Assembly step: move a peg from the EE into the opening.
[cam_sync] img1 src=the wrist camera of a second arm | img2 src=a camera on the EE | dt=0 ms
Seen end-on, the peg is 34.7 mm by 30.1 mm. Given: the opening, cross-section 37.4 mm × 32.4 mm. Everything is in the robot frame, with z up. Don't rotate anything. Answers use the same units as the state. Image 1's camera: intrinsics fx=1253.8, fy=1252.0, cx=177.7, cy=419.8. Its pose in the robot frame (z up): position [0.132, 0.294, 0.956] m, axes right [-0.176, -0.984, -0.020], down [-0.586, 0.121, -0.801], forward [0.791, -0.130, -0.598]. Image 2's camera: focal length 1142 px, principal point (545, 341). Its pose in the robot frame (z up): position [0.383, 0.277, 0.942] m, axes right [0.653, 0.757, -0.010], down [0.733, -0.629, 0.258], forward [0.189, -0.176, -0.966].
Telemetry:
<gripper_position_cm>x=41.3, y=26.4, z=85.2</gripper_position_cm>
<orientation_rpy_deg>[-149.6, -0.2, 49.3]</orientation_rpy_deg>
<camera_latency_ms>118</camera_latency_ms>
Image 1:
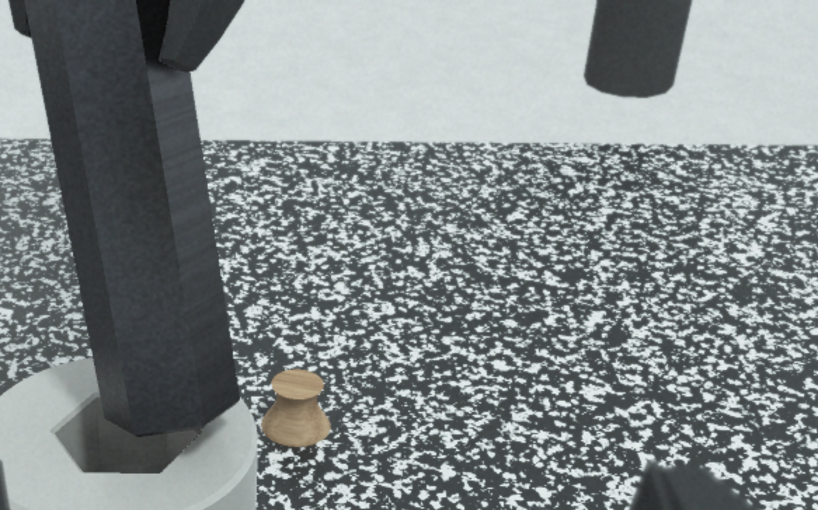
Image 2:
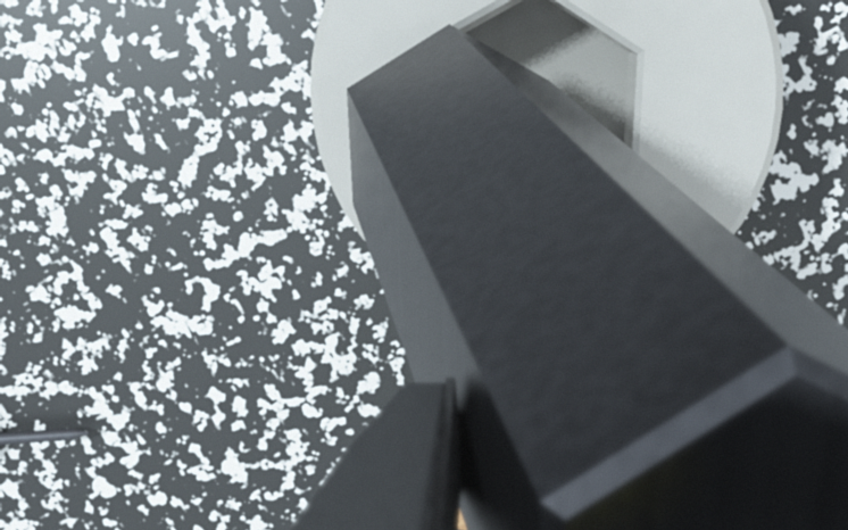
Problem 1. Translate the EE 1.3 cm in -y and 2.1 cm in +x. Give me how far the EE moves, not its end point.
x=2.1, y=-1.3, z=0.0
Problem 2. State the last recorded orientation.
[-149.6, -0.2, 49.3]
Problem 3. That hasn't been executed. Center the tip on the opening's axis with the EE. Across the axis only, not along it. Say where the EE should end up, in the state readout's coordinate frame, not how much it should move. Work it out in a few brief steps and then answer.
Now at x=41.3, y=26.4, z=85.2
Move by x=0.5, y=1.2, z=0.0
x: 41.3 + 0.5 = 41.8
y: 26.4 + 1.2 = 27.6
z: 85.2 + 0.0 = 85.2
Answer: x=41.8, y=27.6, z=85.2
